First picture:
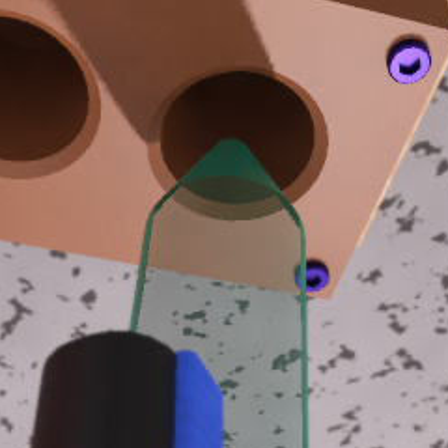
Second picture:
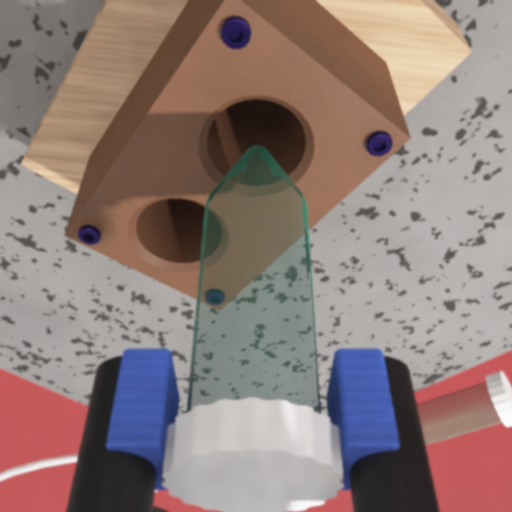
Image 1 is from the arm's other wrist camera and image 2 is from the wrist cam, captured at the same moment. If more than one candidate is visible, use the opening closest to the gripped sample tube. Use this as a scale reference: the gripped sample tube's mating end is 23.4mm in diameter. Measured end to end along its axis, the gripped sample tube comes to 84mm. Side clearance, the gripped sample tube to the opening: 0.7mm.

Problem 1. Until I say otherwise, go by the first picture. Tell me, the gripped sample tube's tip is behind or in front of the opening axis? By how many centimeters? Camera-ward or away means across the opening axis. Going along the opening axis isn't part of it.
0.06 cm behind
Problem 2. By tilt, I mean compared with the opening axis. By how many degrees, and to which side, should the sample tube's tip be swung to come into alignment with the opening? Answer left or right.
3 degrees, left
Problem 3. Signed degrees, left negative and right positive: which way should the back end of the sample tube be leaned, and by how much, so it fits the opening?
+3°
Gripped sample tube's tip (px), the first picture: [230, 154]
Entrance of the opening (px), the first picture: [237, 149]
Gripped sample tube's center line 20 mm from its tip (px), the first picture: [224, 237]
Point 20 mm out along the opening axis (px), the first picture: [240, 230]
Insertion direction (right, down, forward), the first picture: [0.00, -0.76, 0.64]
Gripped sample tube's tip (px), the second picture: [257, 155]
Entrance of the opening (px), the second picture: [256, 149]
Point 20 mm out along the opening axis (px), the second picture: [256, 200]
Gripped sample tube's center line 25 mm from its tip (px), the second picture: [256, 225]
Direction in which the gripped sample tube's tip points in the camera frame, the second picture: [0.01, -0.80, 0.60]
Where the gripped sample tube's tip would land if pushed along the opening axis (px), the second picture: [257, 154]
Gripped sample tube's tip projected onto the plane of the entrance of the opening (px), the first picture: [230, 153]
